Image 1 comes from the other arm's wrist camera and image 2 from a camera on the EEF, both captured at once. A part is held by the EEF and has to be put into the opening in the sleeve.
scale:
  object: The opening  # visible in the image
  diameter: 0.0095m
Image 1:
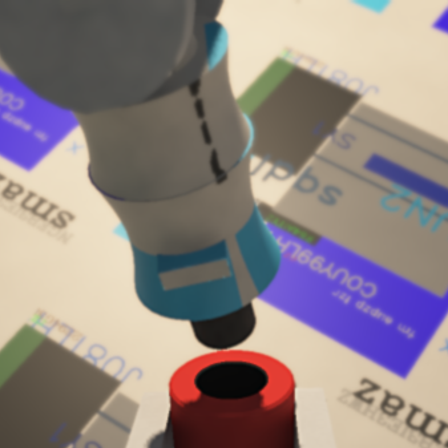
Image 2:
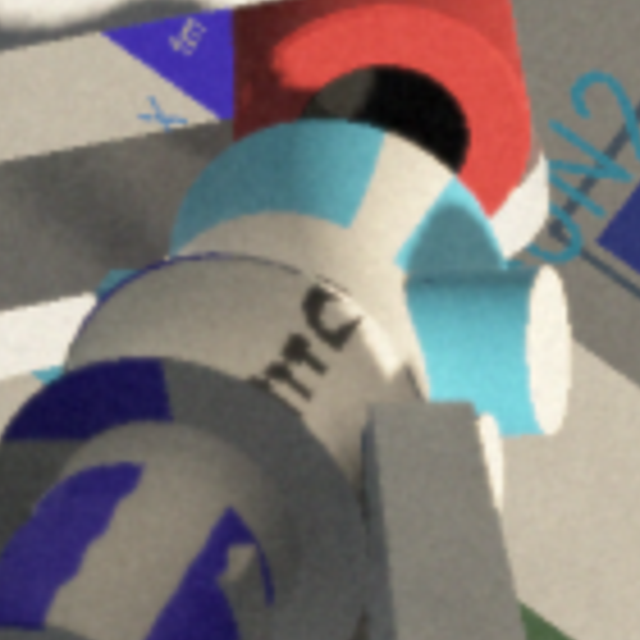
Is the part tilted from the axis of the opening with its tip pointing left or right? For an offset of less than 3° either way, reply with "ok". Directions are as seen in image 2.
right
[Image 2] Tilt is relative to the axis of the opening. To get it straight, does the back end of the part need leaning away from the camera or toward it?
Away from the camera
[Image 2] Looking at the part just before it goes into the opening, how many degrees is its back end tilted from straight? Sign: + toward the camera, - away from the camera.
+10.0°
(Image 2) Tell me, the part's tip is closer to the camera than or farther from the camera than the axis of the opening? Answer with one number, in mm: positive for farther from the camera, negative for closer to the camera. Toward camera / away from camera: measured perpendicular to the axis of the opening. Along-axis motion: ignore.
-0.4
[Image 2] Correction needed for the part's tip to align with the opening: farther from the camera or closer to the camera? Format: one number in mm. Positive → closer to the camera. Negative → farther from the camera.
-0.4
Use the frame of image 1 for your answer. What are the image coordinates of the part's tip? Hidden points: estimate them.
[225, 327]
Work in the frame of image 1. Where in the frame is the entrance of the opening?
[231, 379]
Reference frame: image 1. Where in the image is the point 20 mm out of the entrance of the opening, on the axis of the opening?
[224, 239]
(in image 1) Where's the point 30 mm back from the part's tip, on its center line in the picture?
[161, 124]
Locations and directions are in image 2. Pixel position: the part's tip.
[387, 208]
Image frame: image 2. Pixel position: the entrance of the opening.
[382, 141]
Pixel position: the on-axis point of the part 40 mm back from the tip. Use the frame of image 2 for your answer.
[154, 567]
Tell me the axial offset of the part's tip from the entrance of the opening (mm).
7.9 mm
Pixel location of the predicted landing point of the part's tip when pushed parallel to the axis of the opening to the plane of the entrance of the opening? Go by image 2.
[380, 135]
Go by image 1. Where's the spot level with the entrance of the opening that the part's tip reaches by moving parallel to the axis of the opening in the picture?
[228, 379]
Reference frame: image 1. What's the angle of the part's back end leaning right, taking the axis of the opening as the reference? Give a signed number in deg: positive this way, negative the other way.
-10.7
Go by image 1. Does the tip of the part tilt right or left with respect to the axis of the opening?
right
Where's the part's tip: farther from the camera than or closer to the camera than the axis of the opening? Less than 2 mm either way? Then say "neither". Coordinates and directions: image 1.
neither
